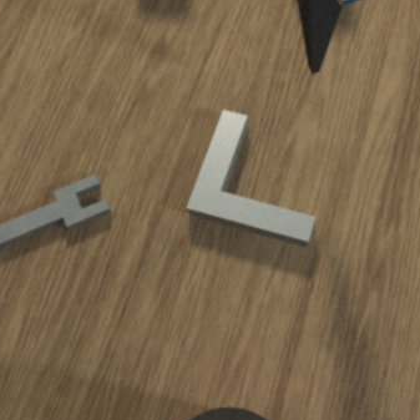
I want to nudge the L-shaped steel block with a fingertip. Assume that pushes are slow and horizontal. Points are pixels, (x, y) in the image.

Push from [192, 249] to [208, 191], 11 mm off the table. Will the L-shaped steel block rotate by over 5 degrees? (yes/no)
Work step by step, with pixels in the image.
In the image, it goes mostly up.
The center of mass is at [239, 189].
The push's line passes left of the center of mass.
Pushing up, left of the center of mass, turns it clockwise.
Answer: yes
